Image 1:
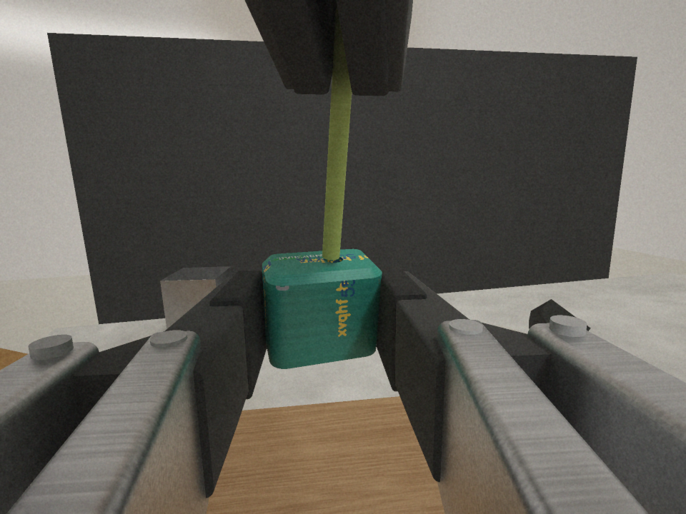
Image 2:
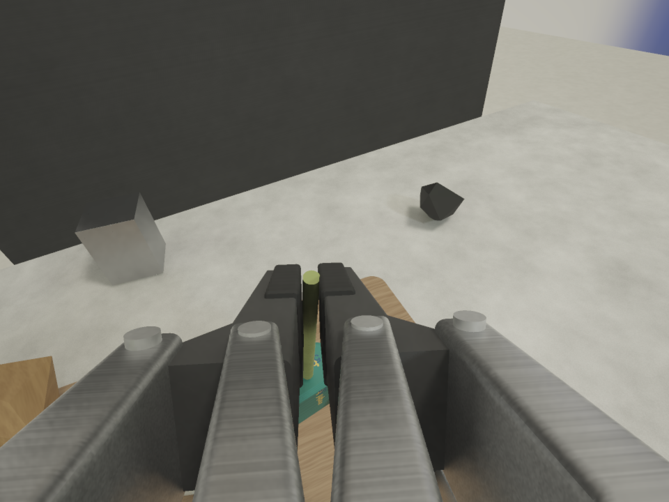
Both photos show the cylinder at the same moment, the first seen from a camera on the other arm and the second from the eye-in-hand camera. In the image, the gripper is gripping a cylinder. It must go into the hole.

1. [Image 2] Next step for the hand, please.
Tilt the cylinder's back end 2 degrees left, pivoting on its tip. Move the cylinder 3.0 mm away from the camera. Then push it straight in.
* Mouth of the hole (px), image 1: (333, 259)
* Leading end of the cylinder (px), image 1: (330, 256)
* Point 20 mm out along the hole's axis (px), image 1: (335, 177)
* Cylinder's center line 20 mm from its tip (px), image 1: (336, 171)
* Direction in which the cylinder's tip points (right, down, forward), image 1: [-0.07, 0.92, 0.37]
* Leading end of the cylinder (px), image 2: (307, 373)
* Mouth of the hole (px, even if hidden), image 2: (307, 367)
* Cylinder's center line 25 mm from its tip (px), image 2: (308, 342)
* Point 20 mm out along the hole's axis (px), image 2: (305, 342)
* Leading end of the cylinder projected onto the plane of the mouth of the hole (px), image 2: (307, 375)
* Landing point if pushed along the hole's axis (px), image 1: (330, 263)

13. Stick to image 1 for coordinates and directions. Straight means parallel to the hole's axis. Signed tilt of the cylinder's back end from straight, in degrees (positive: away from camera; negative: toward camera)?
-2°

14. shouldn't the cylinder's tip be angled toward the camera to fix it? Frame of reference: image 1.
yes

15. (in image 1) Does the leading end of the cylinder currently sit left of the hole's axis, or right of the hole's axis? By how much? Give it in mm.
0.6 mm left

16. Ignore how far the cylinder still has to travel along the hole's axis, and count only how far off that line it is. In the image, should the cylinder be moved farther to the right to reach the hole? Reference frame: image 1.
Yes
